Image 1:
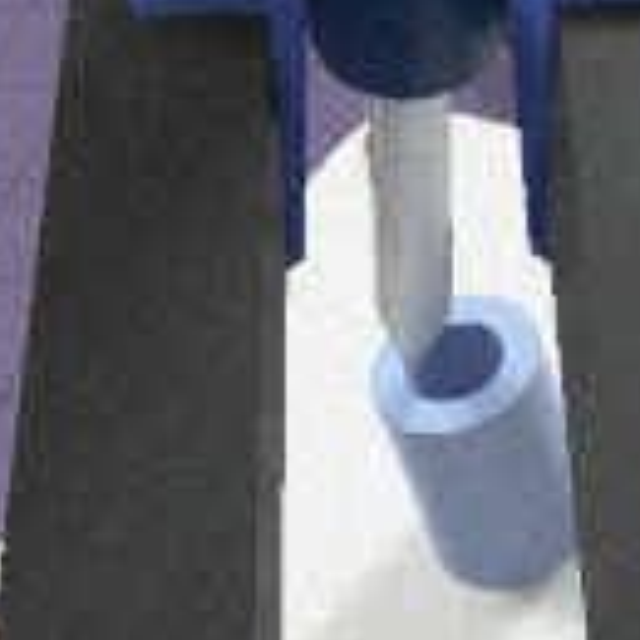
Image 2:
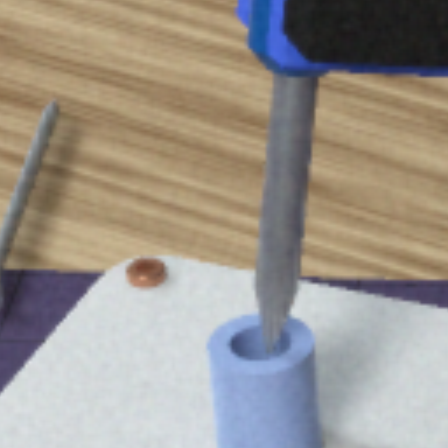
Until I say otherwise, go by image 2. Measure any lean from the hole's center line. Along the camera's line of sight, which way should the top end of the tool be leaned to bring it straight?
Toward the camera

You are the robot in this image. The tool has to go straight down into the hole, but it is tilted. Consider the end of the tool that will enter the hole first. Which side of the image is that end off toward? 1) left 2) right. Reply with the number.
1

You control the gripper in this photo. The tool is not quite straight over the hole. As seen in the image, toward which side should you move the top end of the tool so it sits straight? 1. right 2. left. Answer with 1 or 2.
2

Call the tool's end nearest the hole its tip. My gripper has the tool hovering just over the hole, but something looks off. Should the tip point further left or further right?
Further right.

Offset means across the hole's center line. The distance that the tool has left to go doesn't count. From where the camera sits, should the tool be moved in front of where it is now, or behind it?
behind

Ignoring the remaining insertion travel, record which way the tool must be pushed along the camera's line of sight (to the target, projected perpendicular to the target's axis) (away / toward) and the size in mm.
Away, 2.1 mm

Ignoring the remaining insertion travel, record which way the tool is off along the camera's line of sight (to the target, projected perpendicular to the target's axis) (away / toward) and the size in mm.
Toward, 2.1 mm

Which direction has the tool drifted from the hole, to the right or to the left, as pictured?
It has drifted to the right.

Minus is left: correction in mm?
-0.8 mm

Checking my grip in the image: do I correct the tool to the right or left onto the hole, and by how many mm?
Left, 0.8 mm
